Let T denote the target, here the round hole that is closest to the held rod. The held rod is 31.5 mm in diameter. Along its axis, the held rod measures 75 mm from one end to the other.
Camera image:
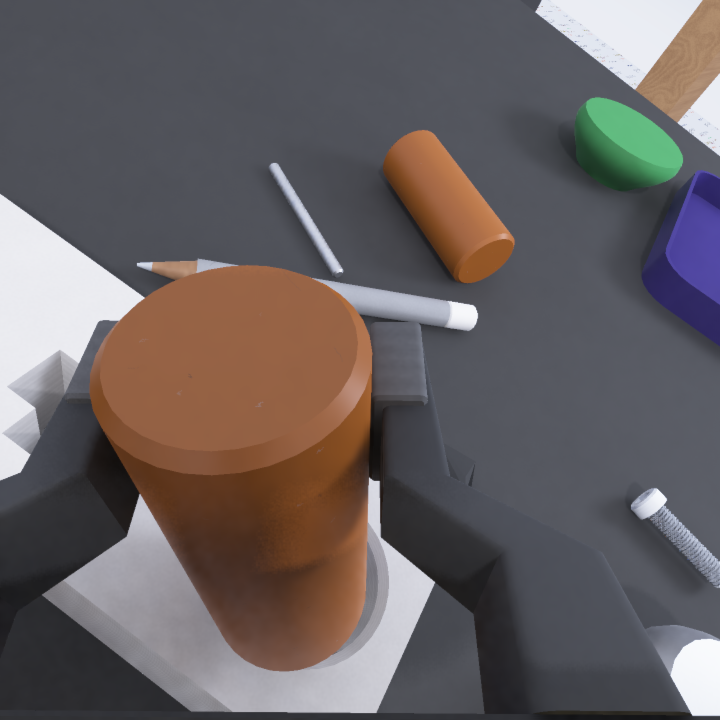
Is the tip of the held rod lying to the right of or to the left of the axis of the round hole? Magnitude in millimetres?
Left, 5 mm

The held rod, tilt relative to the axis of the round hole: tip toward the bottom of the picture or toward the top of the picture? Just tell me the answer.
Down

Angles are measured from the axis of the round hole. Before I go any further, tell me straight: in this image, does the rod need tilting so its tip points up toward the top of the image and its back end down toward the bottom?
Yes

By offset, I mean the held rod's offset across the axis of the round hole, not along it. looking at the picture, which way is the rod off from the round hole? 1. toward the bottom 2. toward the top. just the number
1

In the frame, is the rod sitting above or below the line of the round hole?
Below

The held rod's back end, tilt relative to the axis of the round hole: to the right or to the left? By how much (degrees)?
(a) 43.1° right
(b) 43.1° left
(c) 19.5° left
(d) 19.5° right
c

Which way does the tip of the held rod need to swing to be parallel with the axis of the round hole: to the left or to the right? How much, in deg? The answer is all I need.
Left, 19.5°
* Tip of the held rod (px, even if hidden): [291, 590]
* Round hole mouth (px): [308, 571]
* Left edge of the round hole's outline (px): [229, 562]
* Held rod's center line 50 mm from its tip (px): [260, 463]
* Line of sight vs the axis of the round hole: 22.1°
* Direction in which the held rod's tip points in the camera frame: [0.00, 0.67, 0.74]
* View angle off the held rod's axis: 20.9°
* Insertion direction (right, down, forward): [-0.34, 0.57, 0.75]
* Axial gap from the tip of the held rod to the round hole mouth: 8 mm
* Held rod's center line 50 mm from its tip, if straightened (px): [376, 498]
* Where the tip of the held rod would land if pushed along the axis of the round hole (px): [282, 599]
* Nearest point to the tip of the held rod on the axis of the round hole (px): [317, 560]
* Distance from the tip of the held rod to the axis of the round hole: 9 mm
